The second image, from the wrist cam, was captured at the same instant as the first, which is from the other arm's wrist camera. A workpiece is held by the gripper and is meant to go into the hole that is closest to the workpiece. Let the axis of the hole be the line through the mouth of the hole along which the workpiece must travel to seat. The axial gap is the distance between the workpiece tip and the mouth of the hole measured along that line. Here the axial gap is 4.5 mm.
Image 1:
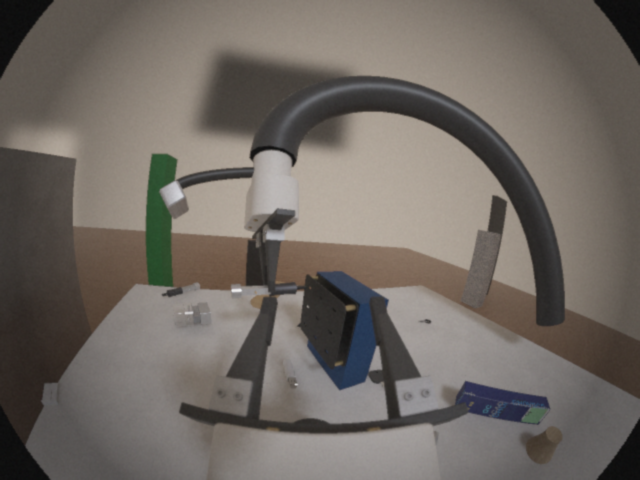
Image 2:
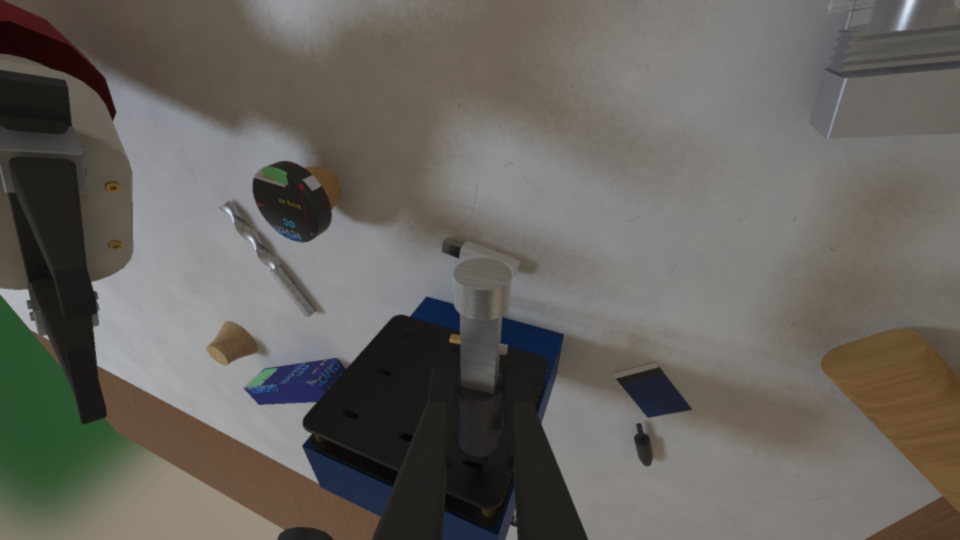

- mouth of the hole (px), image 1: (309, 287)
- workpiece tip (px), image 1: (305, 287)
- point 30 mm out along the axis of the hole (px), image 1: (285, 288)
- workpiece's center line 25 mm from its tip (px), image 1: (285, 288)
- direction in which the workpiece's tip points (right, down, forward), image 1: [0.89, 0.01, 0.46]
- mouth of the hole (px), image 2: (473, 463)
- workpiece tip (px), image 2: (478, 458)
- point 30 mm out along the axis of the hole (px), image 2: (473, 418)
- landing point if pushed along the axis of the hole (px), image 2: (477, 465)
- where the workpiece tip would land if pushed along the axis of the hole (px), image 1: (308, 287)

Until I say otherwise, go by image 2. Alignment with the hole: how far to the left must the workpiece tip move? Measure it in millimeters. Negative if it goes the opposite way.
1.8

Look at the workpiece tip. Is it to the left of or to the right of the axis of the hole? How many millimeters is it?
1.8 mm right

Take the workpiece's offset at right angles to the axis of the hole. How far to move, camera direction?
0.7 mm away from the camera.

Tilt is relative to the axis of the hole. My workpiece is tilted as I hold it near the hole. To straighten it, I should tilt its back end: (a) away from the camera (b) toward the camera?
b

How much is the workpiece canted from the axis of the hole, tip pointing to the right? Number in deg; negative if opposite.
-1

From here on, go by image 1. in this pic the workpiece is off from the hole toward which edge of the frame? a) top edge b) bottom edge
a

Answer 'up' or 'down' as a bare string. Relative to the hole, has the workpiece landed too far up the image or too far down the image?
up
